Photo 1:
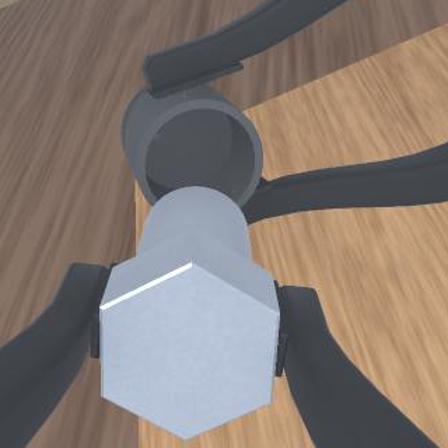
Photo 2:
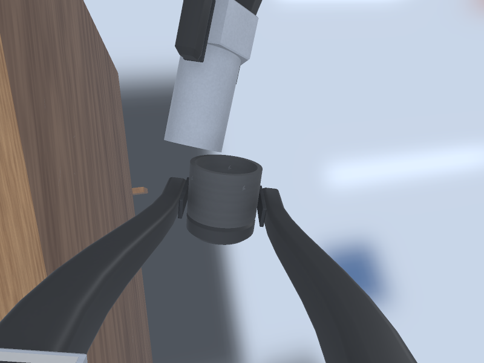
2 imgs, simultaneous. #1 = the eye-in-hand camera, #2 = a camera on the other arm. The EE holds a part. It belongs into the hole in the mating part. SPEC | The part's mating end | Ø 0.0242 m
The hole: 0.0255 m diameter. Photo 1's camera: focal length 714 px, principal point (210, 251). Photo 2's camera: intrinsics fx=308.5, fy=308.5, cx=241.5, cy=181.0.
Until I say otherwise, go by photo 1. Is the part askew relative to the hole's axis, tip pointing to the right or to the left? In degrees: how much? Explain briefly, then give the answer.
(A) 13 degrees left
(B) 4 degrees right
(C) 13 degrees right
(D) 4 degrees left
Tip at (195, 237)
50 mm back along its center line: (189, 343)
If it were straight, that would be at (259, 353)
The difference has a component of 69.1 px to the left
At about 5.94 px/mm, that's 69.1 / 5.94 = 11.6 mm
Its rear end leans asin(11.6 / 50) = 13° that way, so its tip points to the right
So: C

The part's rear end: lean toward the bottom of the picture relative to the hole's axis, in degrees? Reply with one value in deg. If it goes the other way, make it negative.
-3

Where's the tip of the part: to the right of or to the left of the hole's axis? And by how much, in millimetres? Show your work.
Tip at (195, 237), hole at (201, 164)
Gap along the axis ≈ 4.5 mm
Pushed straight in, it lands at (191, 229)
Its miss has a component of 9.8 px to the left
Scale that way ≈ 4.27 px/mm
Offset = 9.8 / 4.27 = 2.3 mm
So: 2.3 mm left

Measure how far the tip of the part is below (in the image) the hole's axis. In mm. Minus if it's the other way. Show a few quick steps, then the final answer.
Tip at (195, 237), hole at (201, 164)
Gap along the axis ≈ 4.5 mm
Pushed straight in, it lands at (191, 229)
Its miss has a component of 64.5 px toward the bottom of the picture
Scale that way ≈ 4.1 px/mm
Offset = 64.5 / 4.1 = 15.7 mm
So: 15.7
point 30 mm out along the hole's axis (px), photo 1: (235, 211)
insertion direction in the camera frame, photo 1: [-0.23, -0.40, 0.89]
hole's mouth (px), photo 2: (226, 163)
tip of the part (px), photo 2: (193, 146)
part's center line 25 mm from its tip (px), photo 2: (205, 86)
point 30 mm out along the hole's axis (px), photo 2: (234, 87)
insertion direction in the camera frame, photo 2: [-0.12, 0.94, 0.32]
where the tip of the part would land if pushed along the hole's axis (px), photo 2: (192, 156)
